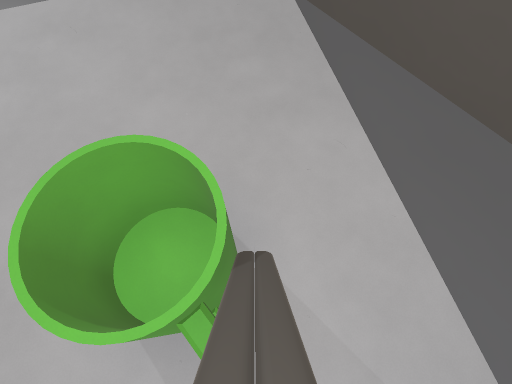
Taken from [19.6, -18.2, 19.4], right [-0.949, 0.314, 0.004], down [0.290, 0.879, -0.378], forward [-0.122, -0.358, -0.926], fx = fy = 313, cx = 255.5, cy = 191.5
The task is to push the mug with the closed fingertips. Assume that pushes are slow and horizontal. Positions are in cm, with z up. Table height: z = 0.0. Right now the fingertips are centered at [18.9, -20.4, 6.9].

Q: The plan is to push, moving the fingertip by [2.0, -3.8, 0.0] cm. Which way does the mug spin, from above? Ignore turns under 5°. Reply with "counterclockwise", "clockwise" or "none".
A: counterclockwise

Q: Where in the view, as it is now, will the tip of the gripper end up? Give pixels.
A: [182, 187]
